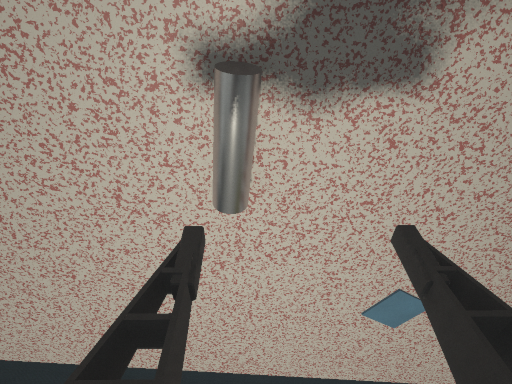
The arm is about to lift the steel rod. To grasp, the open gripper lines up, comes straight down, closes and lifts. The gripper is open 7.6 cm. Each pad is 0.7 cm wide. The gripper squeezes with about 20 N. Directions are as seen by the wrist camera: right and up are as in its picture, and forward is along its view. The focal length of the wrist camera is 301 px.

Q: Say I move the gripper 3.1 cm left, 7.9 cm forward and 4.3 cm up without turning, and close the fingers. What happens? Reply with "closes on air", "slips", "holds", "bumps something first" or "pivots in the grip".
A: closes on air

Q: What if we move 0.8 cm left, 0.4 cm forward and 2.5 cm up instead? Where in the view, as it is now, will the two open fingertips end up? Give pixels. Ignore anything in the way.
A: (187, 172) and (369, 172)

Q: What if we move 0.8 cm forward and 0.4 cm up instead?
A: (208, 221) and (383, 221)

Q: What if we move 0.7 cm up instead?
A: (204, 216) and (392, 216)

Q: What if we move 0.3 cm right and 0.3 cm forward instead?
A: (213, 232) and (396, 231)

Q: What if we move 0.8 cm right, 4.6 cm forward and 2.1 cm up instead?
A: (234, 183) and (370, 183)

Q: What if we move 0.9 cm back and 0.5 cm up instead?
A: (200, 223) and (403, 222)

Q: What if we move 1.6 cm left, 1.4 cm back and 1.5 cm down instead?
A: (152, 280) and (364, 279)
